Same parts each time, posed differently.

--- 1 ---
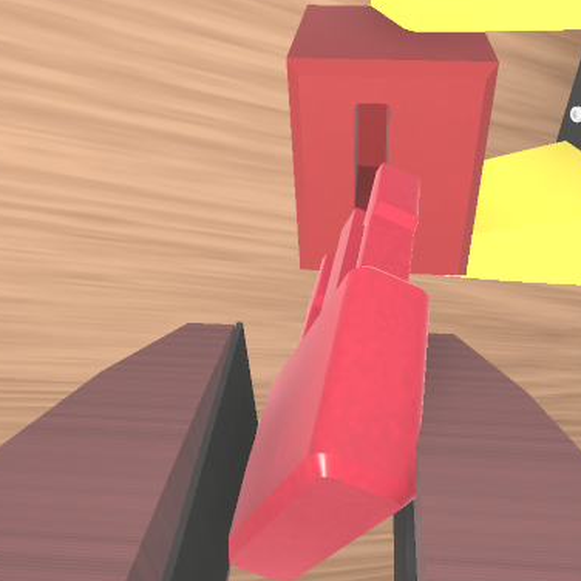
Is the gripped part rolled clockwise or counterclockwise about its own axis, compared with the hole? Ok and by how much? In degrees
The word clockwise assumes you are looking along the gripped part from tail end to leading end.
23° clockwise

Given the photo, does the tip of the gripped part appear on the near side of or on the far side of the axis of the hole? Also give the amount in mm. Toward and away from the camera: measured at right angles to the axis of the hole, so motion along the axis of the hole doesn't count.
5.7 mm to the near side

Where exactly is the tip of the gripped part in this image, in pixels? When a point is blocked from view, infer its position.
[367, 223]

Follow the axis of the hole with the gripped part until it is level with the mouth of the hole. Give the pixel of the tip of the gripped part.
[370, 137]

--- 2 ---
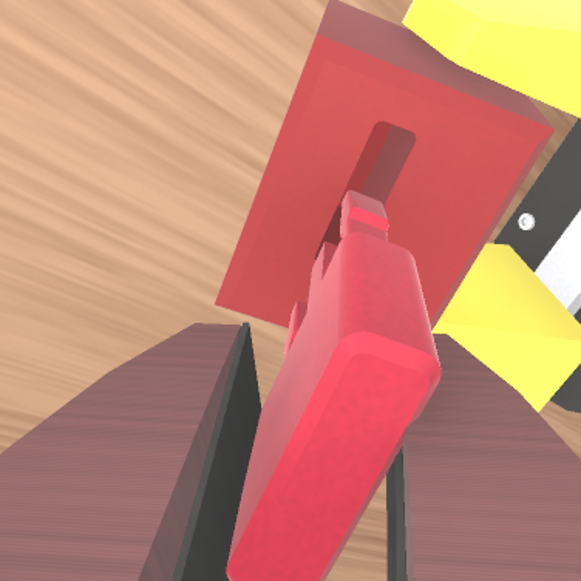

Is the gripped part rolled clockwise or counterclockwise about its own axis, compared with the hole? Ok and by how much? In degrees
1° clockwise

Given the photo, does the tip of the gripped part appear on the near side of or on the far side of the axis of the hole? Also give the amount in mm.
8.4 mm to the far side

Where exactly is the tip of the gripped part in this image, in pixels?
[335, 259]

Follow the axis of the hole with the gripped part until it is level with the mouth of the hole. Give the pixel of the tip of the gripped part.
[336, 251]

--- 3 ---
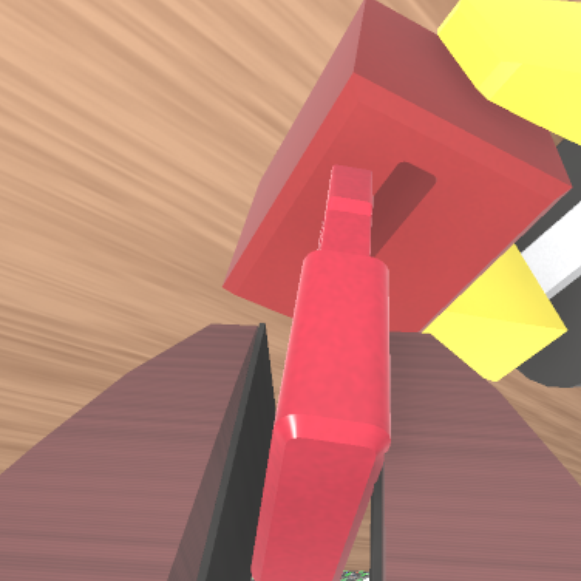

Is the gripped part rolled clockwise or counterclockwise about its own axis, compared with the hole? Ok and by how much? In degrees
19° counterclockwise

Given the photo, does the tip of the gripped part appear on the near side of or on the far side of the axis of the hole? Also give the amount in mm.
1.8 mm to the near side

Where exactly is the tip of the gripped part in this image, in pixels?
[340, 230]

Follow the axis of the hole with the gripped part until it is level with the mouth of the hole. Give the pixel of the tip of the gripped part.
[342, 213]

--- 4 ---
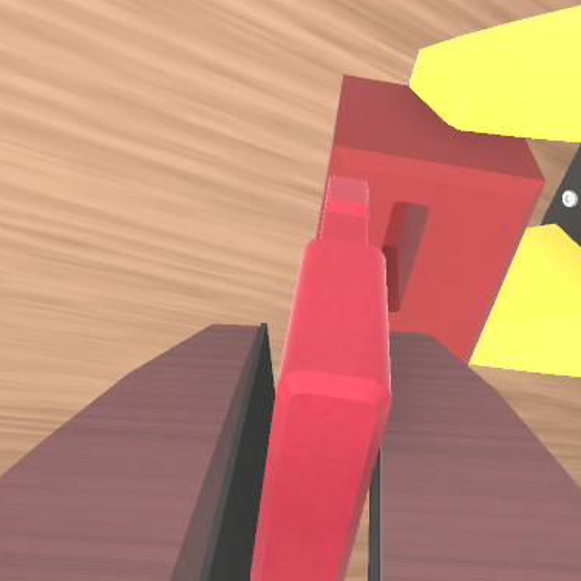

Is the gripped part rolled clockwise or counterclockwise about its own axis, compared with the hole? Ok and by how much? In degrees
1° counterclockwise

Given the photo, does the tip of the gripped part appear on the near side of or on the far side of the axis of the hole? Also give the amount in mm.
13.0 mm to the near side

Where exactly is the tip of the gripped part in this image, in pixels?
[337, 244]

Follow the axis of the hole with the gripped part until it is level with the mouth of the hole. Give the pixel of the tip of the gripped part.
[342, 195]

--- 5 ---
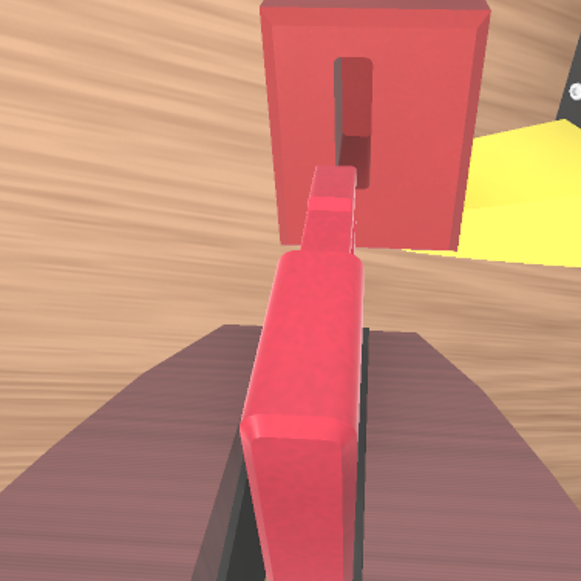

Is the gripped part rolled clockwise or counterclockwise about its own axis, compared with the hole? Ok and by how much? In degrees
0°

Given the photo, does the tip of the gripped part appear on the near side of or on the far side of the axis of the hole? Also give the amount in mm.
5.3 mm to the far side

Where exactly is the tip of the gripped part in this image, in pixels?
[336, 230]

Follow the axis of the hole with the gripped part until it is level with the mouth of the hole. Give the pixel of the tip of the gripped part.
[345, 155]

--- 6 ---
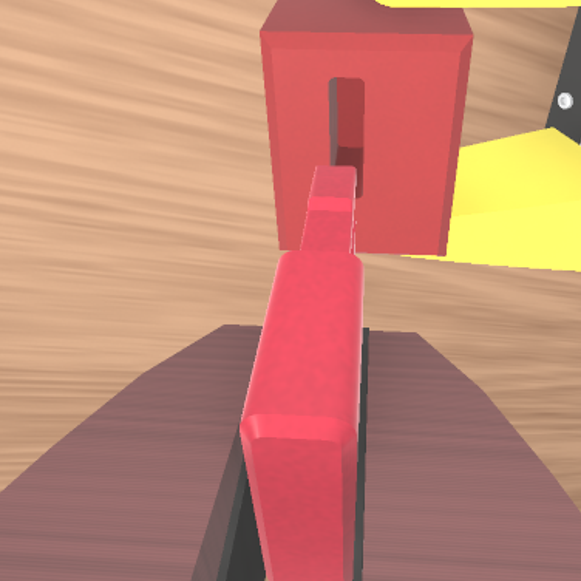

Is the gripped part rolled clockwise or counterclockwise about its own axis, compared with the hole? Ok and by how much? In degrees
0°

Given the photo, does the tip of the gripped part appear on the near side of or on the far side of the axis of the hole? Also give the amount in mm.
0.0 mm

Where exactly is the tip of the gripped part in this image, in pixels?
[336, 230]

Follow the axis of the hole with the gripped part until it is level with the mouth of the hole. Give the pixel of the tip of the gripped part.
[346, 142]

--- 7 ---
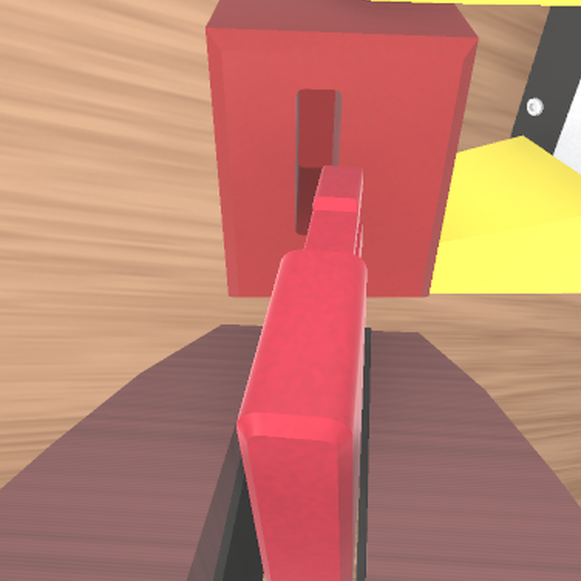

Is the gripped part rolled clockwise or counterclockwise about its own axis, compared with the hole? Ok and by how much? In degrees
3° counterclockwise

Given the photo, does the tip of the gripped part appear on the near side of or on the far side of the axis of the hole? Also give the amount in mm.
6.5 mm to the far side

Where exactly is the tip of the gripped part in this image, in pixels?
[343, 231]

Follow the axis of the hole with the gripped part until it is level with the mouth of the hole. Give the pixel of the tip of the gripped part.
[341, 204]
